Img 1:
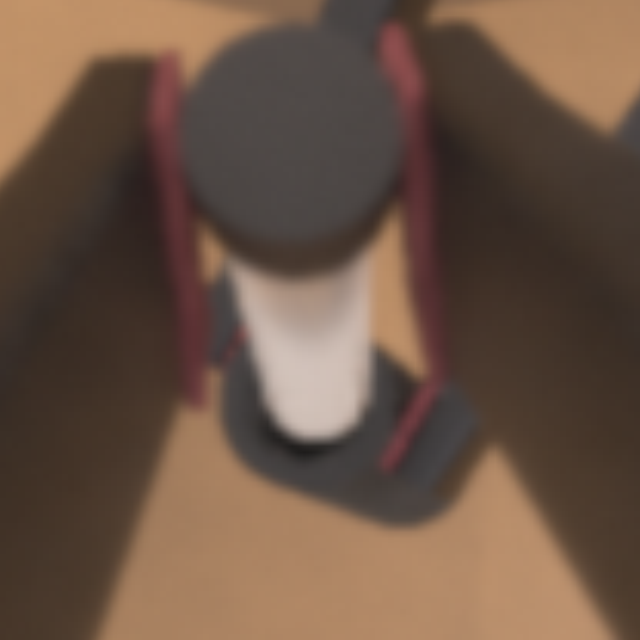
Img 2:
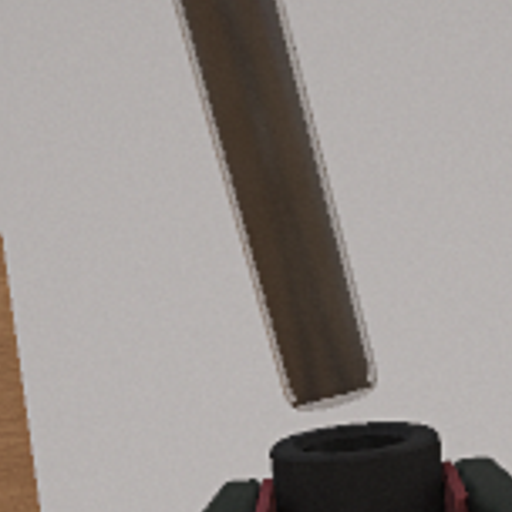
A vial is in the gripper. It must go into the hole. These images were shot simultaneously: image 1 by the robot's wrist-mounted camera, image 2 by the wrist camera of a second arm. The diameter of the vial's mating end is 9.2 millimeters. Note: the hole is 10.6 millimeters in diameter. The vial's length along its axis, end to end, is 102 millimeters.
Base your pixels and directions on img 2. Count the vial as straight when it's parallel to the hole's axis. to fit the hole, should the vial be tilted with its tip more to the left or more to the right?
left

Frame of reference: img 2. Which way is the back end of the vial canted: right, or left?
It's canted left.

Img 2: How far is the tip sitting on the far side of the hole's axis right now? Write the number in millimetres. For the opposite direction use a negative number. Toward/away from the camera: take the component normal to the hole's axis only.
-1.4

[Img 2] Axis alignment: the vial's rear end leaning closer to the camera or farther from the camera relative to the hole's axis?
closer

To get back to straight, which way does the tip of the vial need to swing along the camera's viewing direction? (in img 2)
Toward the camera

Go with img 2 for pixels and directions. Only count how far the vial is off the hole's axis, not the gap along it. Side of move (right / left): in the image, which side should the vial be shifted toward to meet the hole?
Right

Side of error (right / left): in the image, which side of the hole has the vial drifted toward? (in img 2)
Left
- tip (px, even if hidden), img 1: [317, 388]
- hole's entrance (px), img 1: [304, 399]
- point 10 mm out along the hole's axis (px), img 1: [282, 387]
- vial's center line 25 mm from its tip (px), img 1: [313, 349]
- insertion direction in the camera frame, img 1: [0.19, 0.18, 0.96]
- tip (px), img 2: [333, 395]
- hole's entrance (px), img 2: [354, 438]
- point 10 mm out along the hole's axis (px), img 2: [344, 337]
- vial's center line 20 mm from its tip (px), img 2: [278, 187]
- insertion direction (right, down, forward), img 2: [0.09, 0.95, 0.30]
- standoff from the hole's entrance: 4.7 mm
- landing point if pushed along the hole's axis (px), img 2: [338, 443]
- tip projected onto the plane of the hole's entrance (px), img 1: [326, 394]
